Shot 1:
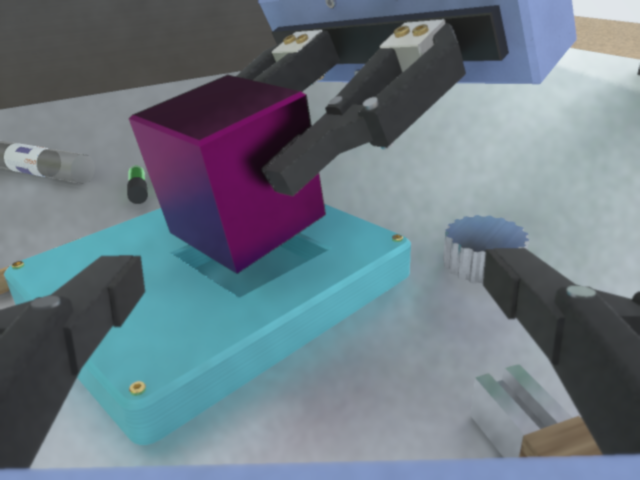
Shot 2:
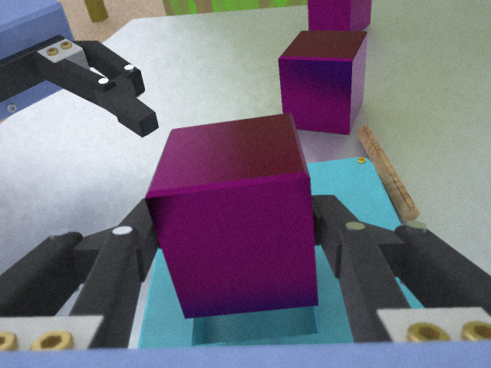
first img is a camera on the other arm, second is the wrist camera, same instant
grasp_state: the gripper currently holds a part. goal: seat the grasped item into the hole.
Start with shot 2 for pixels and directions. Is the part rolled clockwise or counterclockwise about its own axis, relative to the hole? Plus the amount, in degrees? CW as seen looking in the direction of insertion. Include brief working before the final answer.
Across its bottom, its midline runs from [196, 273] to [305, 261]
Matched to the hole, that would run from [196, 273] to [305, 261]
So it's rolled about 0°
=> 0 degrees
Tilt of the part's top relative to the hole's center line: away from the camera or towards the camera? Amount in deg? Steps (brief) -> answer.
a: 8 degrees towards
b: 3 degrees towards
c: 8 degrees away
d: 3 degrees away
Bottom at [250, 267]
30 mm back along its center line: [237, 198]
If it were straight, that would be at [237, 206]
The difference has a component of 9.0 px away from the camera
At about 2.13 px/mm, that's 9.0 / 2.13 = 4.2 mm
Its top leans asin(4.2 / 30) = 8° that way, so its bottom points towards the camera
=> c
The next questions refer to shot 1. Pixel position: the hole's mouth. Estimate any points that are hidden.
[250, 250]
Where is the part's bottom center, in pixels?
[247, 226]
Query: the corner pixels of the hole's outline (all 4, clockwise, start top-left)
[173, 252], [259, 215], [328, 248], [239, 295]
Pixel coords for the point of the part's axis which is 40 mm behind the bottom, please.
[221, 126]
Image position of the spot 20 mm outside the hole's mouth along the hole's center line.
[244, 202]
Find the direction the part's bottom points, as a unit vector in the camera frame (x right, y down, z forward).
[0.14, 0.81, 0.57]
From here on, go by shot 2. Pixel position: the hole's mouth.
[253, 285]
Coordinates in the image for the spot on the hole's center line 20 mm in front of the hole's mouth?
[246, 249]
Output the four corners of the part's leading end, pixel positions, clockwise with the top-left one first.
[201, 238], [298, 227], [314, 305], [189, 318]
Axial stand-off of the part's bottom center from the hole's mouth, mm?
10.2 mm
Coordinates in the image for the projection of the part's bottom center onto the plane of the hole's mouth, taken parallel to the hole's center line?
[253, 285]
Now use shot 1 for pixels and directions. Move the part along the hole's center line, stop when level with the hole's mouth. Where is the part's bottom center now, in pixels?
[250, 250]
